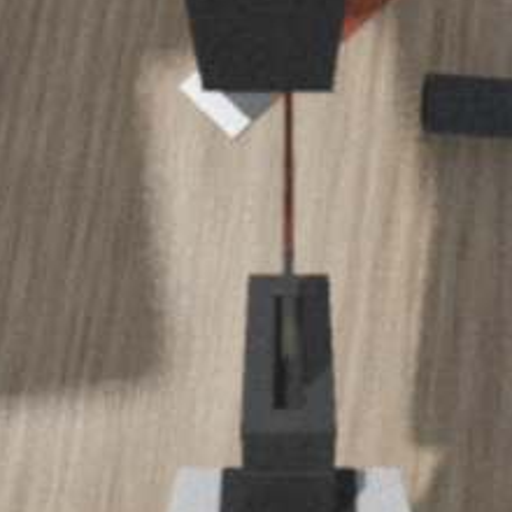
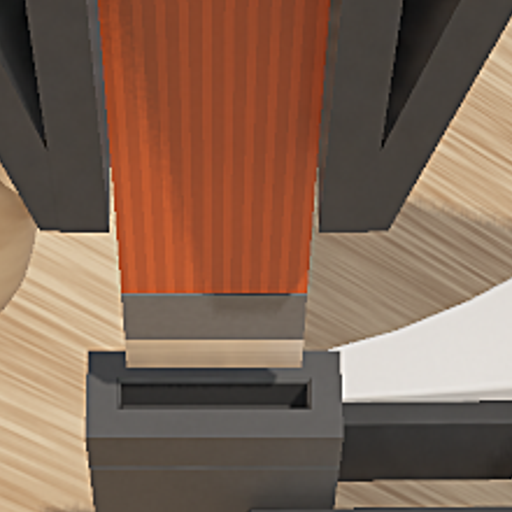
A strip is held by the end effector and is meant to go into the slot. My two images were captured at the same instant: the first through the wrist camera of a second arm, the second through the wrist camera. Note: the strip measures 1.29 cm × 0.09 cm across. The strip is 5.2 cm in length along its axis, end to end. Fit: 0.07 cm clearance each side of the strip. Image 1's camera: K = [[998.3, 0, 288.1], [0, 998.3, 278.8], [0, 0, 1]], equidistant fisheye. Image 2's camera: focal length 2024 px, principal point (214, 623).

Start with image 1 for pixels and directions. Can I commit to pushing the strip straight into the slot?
Yes. It's lined up and straight, so push it straight in.
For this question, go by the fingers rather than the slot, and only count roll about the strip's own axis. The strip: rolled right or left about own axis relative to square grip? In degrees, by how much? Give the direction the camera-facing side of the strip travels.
0°
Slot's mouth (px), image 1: (288, 345)
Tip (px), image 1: (288, 302)
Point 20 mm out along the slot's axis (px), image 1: (288, 139)
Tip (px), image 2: (214, 361)
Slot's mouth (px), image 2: (214, 393)
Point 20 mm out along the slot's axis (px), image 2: (214, 248)
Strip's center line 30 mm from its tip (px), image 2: (214, 112)
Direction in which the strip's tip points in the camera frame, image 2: [0.00, 0.38, 0.92]
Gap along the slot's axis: 4.8 mm
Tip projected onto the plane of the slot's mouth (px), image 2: (214, 393)
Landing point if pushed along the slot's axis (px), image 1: (288, 345)
